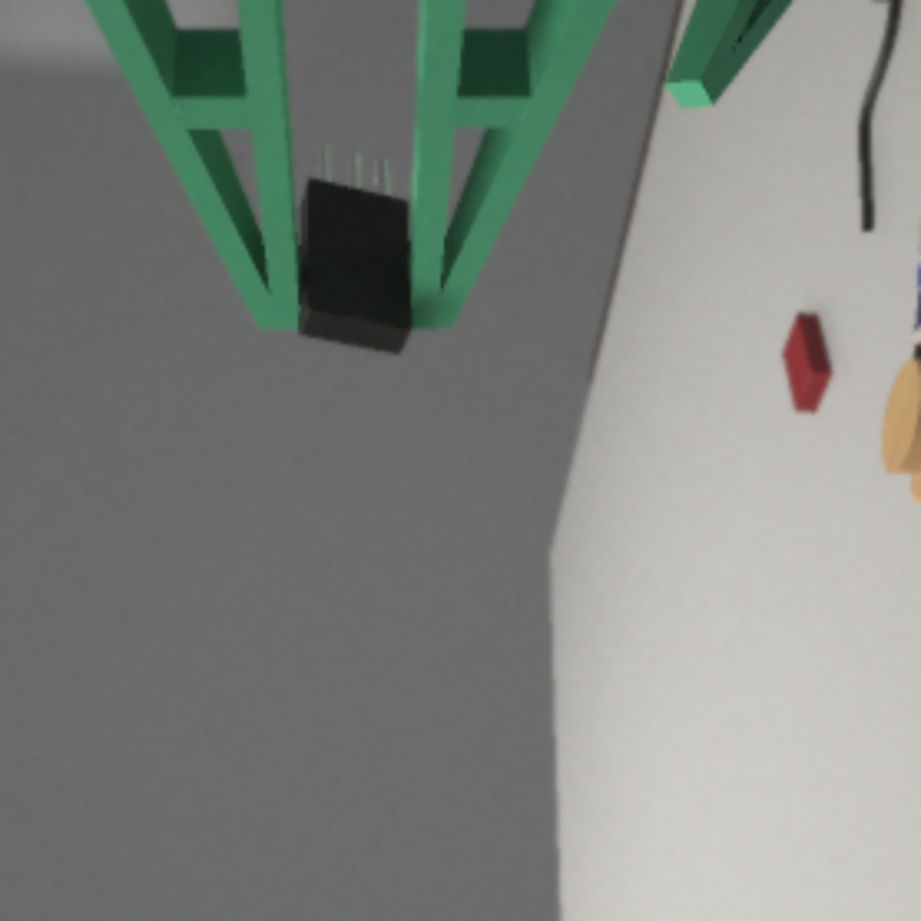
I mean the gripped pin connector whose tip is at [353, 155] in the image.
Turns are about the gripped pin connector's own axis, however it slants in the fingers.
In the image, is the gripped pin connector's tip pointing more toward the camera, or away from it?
Away
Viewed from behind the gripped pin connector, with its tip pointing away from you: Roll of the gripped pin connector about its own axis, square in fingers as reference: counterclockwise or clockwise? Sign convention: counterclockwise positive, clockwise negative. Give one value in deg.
-16
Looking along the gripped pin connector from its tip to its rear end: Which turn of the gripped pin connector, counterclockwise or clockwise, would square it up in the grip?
Clockwise
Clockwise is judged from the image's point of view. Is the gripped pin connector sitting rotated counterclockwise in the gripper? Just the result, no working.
No
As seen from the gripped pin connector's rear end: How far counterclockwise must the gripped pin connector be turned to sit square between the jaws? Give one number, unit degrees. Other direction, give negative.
+16
